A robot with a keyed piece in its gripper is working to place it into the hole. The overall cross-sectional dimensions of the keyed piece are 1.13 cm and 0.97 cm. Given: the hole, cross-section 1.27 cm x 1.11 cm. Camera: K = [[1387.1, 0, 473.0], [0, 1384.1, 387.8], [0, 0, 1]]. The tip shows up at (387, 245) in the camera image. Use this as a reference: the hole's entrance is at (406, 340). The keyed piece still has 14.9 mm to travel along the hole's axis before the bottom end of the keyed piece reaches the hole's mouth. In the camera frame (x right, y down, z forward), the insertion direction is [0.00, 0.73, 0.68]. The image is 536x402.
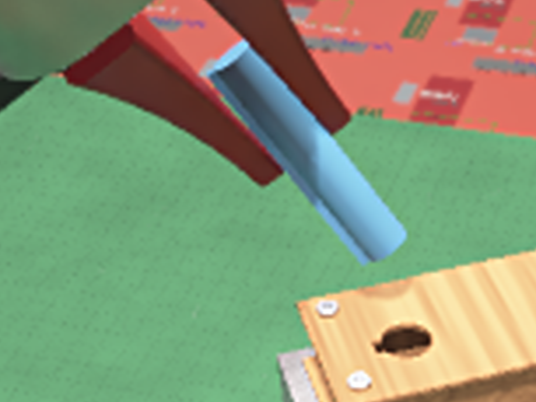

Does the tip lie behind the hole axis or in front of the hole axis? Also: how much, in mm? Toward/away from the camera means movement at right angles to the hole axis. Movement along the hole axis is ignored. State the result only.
behind, 13.2 mm

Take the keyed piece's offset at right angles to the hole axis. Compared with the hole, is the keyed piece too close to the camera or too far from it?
Too far

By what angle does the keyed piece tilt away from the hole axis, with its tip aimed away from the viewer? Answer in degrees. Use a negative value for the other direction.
-10

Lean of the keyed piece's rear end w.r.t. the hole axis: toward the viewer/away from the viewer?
away

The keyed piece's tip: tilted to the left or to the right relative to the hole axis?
right

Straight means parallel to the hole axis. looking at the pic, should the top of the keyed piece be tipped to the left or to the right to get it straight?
right

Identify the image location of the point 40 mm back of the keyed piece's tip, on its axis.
(265, 94)

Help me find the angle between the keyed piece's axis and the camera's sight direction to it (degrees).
68°

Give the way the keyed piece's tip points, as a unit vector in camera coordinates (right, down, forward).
[0.56, 0.68, 0.48]

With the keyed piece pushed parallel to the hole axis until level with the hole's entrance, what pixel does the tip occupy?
(390, 301)
